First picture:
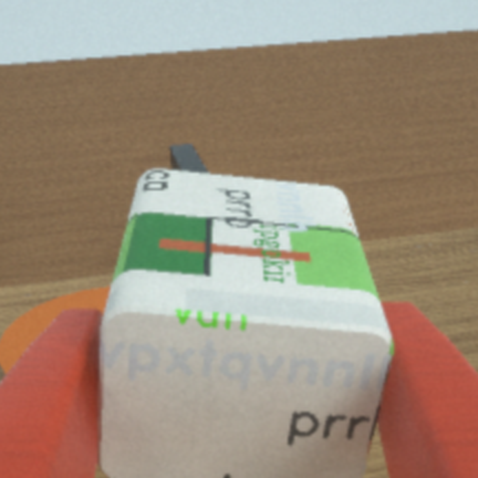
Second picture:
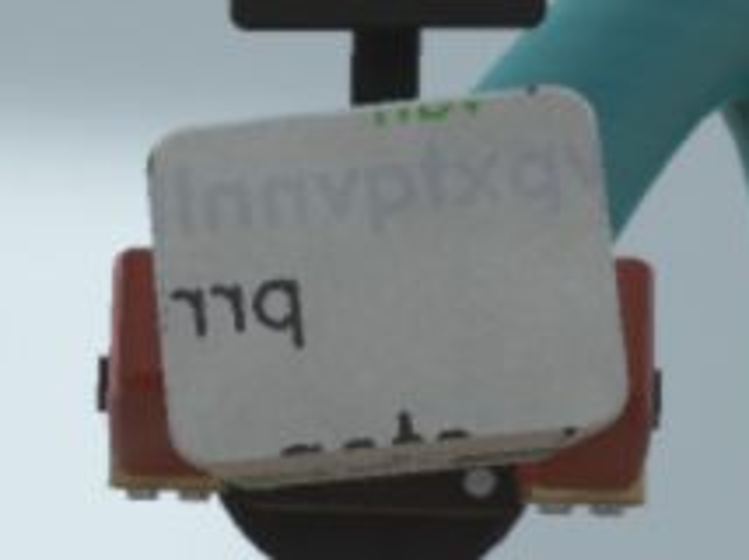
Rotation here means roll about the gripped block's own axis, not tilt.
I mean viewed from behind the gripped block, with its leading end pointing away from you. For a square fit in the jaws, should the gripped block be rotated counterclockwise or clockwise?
Counterclockwise
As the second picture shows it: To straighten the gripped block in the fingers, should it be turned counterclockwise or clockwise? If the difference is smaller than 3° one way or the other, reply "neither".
Clockwise
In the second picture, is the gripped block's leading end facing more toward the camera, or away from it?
Toward
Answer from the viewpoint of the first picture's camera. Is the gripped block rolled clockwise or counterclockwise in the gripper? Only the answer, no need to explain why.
Clockwise
